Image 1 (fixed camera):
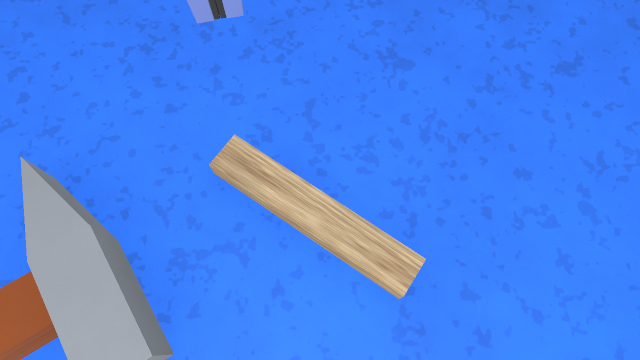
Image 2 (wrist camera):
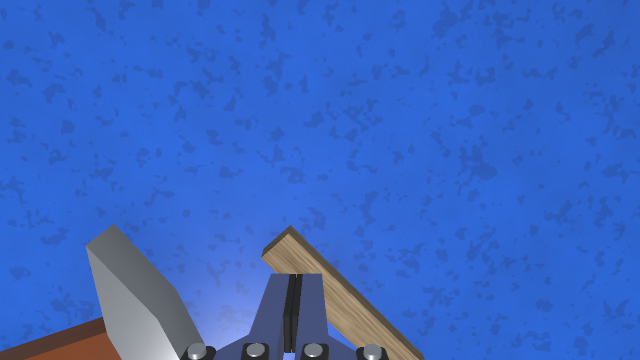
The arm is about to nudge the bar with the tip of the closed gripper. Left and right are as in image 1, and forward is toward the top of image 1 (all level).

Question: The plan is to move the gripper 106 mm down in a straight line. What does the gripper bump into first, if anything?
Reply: The table
